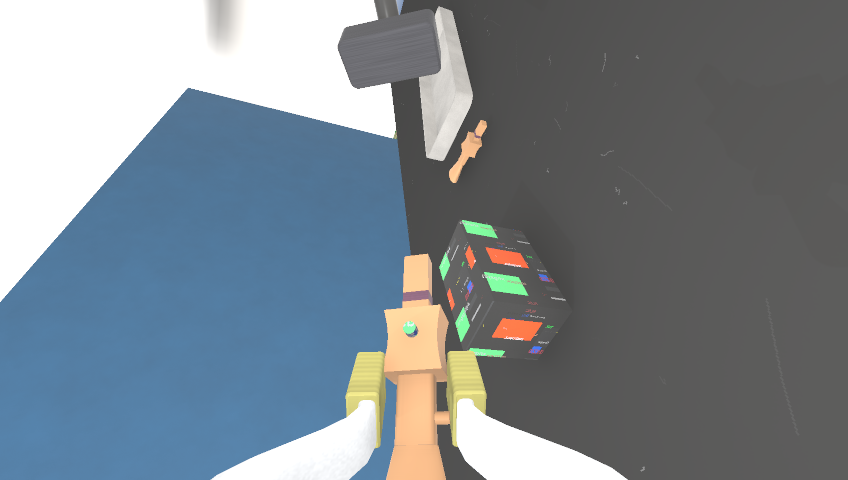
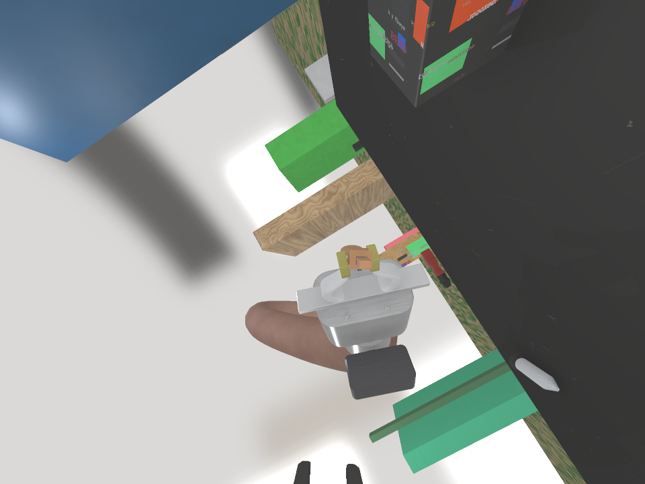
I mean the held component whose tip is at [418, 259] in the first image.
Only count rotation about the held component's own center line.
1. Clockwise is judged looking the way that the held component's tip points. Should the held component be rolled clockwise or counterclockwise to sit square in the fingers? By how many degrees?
Clockwise, 14°
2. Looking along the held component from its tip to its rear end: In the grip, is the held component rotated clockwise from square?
Yes
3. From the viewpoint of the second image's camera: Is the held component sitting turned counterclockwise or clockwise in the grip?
Clockwise
